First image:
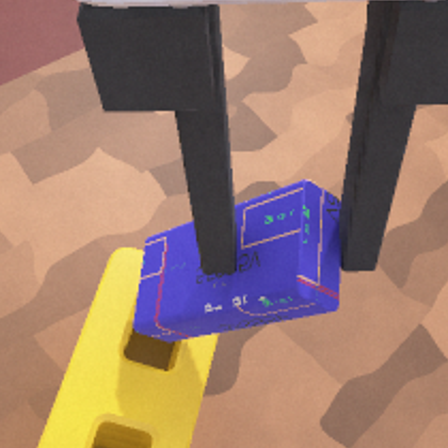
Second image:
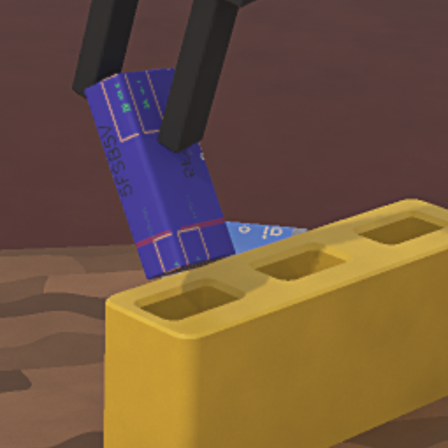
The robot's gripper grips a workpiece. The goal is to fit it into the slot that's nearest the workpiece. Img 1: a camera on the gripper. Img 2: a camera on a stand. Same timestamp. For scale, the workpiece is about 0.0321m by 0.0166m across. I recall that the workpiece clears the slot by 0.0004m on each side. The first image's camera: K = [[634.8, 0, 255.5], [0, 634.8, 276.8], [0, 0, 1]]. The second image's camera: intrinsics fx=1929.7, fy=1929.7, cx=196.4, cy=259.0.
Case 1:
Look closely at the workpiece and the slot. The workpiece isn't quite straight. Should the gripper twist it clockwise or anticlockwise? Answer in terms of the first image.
clockwise

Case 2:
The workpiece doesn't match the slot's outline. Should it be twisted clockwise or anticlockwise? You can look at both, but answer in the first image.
clockwise

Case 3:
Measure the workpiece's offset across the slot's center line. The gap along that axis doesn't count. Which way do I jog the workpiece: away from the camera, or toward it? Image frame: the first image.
toward

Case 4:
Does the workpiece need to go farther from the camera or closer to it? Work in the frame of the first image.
Closer to the camera, by 3.3 mm.

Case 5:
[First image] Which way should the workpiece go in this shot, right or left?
It should go right.

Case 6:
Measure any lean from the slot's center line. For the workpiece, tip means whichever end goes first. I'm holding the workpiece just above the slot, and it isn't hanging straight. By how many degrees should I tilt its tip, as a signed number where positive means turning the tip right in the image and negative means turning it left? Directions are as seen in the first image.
32°

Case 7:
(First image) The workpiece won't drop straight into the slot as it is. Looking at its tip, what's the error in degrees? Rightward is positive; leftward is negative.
-32°
